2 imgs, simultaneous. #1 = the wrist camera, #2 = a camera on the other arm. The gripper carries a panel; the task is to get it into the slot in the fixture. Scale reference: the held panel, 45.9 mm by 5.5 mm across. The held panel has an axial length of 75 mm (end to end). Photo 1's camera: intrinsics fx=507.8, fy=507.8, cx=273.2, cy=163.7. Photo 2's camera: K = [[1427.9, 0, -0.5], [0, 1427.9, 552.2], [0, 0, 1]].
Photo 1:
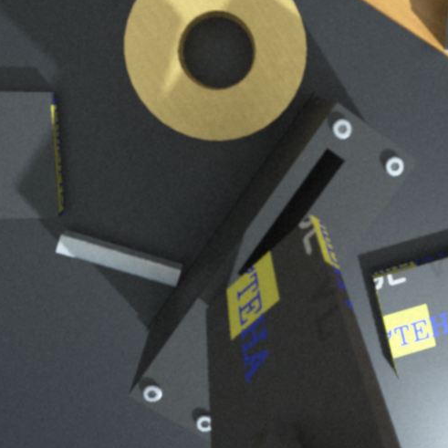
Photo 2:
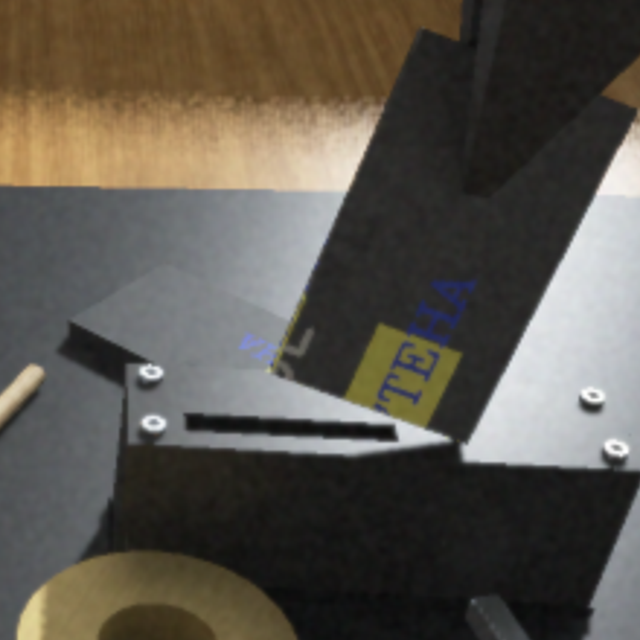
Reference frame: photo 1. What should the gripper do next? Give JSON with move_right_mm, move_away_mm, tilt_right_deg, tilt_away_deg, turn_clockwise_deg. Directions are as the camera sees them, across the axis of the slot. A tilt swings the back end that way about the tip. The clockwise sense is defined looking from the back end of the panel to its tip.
{"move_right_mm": 11.9, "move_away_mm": -10.5, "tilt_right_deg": 2, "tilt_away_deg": -24, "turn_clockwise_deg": -5}
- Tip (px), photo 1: (262, 267)
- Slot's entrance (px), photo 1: (290, 217)
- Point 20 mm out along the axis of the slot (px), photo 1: (298, 238)
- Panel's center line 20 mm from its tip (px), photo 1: (271, 322)
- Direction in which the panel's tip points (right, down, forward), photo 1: [-0.14, -0.55, 0.82]
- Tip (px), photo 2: (368, 406)
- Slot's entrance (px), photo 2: (290, 427)
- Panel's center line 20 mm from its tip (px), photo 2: (408, 322)
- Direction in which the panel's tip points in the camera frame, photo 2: [-0.32, 0.86, 0.40]
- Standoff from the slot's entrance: 0.007 m
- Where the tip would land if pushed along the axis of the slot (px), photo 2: (362, 431)
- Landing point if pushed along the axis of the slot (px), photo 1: (260, 259)

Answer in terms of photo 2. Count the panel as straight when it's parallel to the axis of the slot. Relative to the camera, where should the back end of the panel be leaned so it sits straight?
Toward the camera

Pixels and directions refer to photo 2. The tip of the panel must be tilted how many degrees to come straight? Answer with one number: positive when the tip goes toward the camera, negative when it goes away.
-21°
